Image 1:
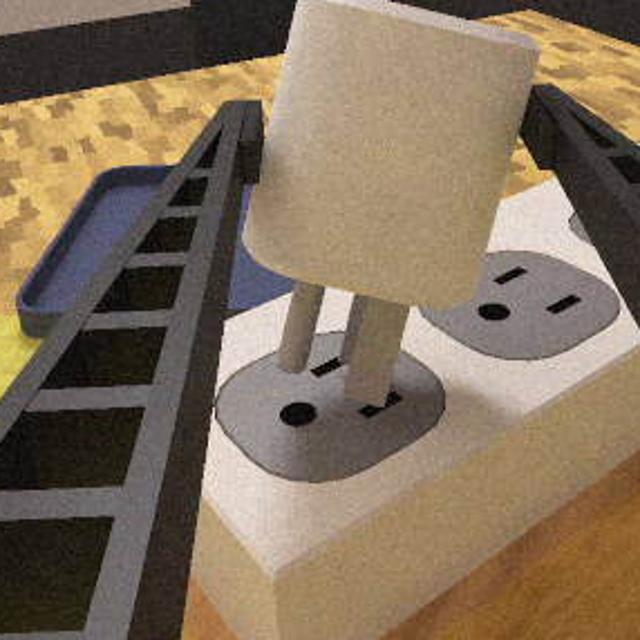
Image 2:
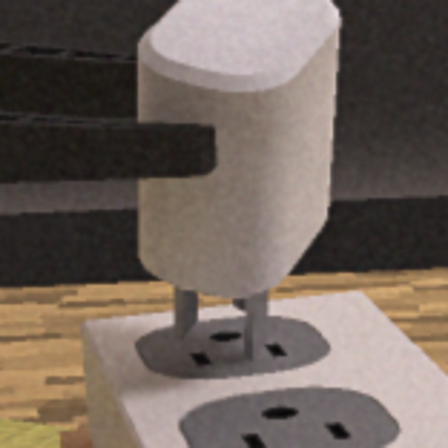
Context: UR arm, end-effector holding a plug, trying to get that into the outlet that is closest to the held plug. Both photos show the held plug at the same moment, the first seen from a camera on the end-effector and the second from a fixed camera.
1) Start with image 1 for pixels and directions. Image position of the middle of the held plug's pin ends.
(327, 376)
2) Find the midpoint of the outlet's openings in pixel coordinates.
(329, 397)
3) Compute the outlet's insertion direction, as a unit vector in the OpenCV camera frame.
[0.06, 0.94, 0.34]
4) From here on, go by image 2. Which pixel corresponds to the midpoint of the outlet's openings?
(232, 345)
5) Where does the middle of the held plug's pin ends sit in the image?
(232, 324)
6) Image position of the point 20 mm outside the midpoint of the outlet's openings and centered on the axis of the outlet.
(225, 232)
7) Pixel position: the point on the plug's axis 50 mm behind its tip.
(240, 67)
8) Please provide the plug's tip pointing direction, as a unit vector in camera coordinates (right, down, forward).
[-0.11, 0.80, 0.59]
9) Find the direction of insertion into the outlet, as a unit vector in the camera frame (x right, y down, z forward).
[0.01, 0.96, 0.28]
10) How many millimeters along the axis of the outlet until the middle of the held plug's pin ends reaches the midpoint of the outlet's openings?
3.9 mm
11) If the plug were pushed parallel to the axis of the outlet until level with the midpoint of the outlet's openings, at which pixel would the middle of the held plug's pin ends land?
(234, 345)
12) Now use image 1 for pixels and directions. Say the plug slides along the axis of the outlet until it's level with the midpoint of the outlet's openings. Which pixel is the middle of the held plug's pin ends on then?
(328, 397)
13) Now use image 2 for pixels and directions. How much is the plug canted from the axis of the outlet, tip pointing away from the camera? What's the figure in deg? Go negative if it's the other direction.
20.7
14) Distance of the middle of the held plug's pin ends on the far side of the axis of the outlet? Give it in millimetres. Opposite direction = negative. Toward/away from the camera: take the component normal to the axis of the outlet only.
0.1
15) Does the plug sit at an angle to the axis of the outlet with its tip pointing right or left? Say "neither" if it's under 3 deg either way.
Left
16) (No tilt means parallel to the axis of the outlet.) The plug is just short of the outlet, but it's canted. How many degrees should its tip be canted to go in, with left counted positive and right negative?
-4.0°
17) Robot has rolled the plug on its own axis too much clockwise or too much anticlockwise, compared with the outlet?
clockwise
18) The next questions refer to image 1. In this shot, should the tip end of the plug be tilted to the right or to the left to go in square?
It should be tilted to the right.
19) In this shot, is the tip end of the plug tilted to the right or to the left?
It's tilted to the left.
